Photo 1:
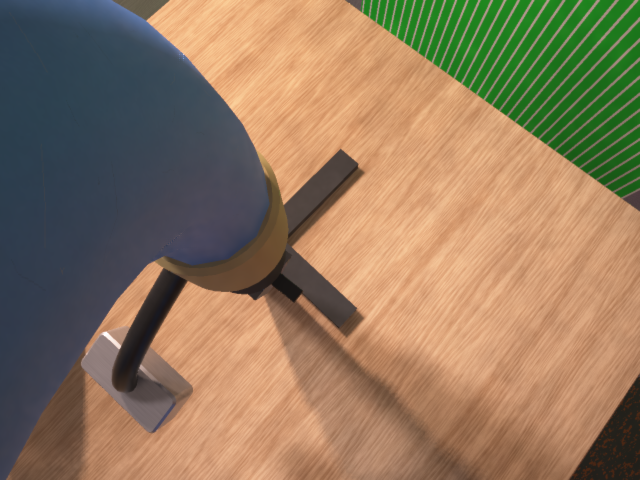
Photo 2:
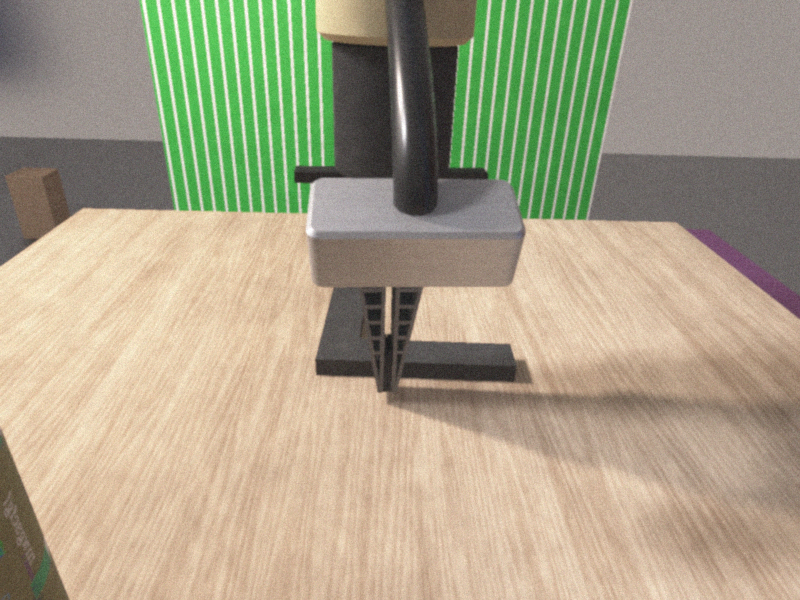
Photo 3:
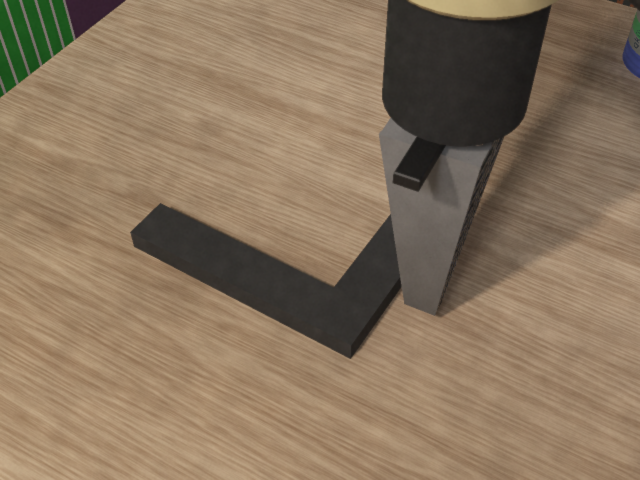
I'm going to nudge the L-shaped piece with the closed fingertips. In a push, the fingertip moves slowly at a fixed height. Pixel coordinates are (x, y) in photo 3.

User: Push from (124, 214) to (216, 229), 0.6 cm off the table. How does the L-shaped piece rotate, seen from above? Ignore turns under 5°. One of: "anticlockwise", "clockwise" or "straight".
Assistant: straight

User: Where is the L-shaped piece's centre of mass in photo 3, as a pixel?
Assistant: (314, 261)
